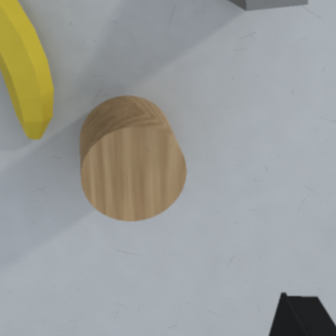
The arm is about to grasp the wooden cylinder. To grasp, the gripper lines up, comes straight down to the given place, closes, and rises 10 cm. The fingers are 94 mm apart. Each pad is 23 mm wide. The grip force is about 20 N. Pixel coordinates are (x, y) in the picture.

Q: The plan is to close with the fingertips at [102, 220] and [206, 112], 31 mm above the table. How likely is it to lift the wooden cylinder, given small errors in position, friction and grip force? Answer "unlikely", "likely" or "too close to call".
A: likely
